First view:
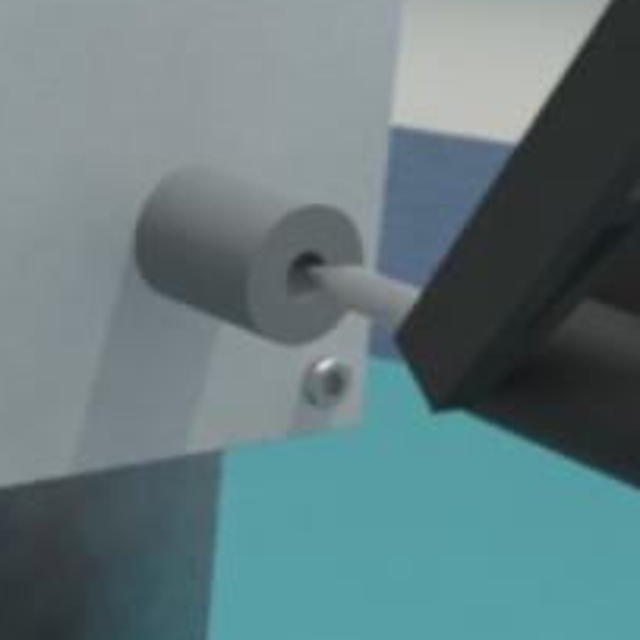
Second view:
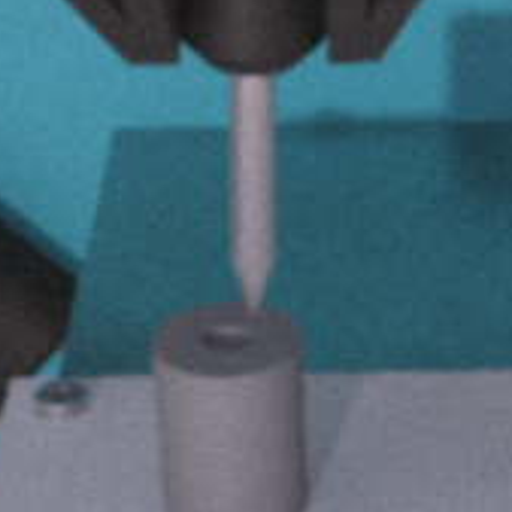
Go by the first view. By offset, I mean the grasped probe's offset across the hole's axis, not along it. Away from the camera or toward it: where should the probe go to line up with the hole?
Away from it
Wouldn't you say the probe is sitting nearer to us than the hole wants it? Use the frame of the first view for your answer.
Yes
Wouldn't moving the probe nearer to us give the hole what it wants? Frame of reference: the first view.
No
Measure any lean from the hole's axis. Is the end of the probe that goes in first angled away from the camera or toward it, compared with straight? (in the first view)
away
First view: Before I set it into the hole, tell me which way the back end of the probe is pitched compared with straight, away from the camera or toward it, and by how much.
Toward the camera by 2°
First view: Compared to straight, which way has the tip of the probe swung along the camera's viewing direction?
Away from the camera
